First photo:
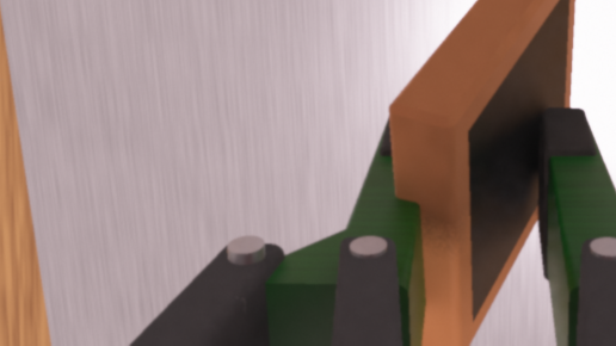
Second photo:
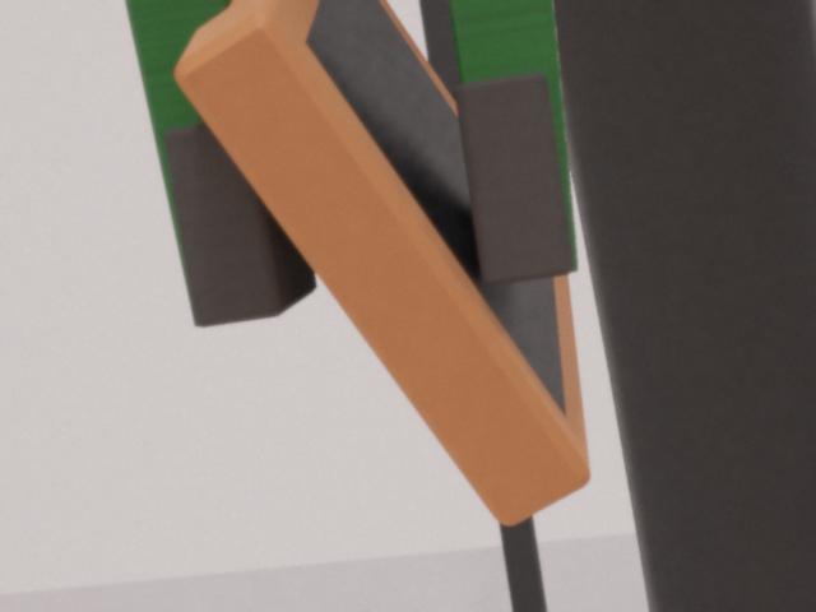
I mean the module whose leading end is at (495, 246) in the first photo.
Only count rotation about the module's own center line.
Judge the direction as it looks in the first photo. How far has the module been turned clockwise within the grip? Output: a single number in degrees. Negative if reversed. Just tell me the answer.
24

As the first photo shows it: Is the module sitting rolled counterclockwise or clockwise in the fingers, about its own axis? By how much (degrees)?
24° clockwise

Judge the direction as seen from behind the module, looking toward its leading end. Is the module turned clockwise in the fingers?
Yes

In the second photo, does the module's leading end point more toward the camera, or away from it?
Toward
